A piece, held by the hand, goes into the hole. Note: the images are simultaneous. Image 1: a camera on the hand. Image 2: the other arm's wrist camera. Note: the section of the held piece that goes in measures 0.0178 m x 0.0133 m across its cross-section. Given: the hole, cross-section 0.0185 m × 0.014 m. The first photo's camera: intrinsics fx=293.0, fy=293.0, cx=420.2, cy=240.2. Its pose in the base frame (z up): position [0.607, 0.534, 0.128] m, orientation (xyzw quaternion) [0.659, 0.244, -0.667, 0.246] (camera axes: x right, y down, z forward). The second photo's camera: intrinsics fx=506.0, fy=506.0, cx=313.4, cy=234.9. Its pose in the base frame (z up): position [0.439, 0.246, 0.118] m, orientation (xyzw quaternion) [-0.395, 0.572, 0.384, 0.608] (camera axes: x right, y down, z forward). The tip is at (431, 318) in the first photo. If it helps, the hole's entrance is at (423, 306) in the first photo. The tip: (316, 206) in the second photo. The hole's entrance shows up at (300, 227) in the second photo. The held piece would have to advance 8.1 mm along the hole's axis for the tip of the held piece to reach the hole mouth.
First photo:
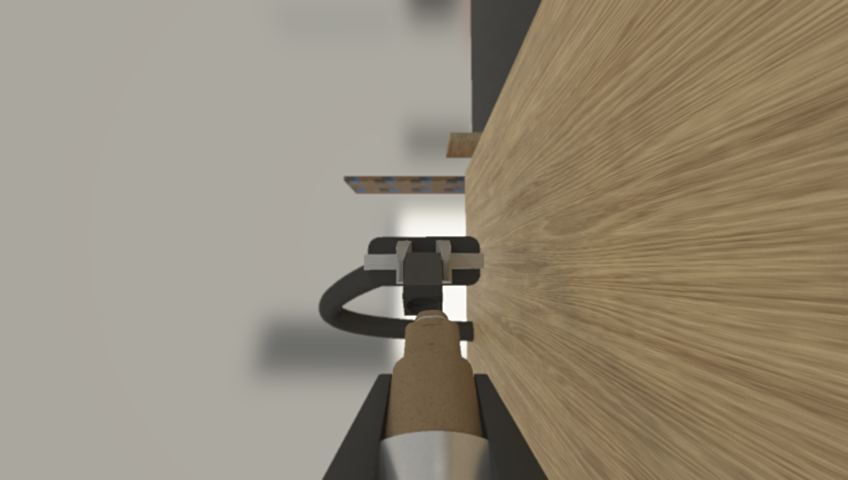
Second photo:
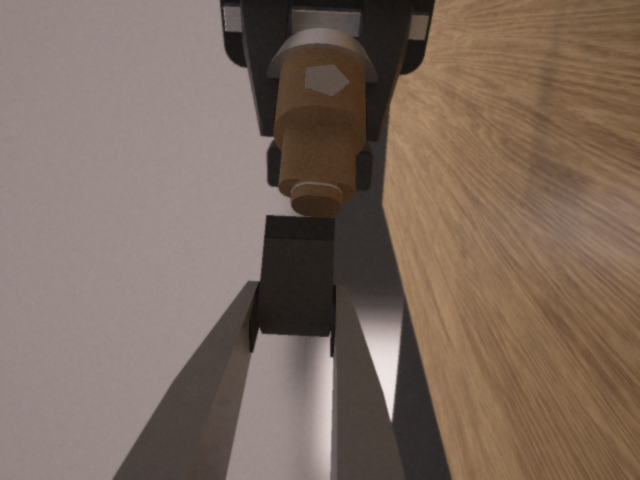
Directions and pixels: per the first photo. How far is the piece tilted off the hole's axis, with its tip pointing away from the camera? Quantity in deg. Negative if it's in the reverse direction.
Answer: 9
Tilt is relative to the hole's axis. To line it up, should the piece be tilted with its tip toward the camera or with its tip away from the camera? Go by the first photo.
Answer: Tilt it 9° with its tip toward the camera.
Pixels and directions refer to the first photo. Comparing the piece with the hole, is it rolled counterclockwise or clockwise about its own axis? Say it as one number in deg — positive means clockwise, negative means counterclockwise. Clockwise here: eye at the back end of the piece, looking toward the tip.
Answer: -5
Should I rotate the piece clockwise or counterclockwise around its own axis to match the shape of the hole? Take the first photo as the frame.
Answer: clockwise
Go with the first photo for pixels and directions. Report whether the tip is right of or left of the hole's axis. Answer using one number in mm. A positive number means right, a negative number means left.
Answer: 4.7
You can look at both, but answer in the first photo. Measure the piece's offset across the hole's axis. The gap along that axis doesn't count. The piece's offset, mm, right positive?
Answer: 4.7 mm
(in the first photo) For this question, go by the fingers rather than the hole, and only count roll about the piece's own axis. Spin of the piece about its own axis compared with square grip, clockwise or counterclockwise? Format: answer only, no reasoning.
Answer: counterclockwise
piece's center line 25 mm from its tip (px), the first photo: (432, 359)
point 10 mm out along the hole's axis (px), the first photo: (422, 322)
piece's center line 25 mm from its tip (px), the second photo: (318, 151)
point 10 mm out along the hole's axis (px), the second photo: (302, 201)
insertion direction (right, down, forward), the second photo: [-0.05, 0.92, -0.39]
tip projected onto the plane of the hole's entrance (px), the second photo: (315, 228)
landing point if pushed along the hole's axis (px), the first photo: (431, 306)
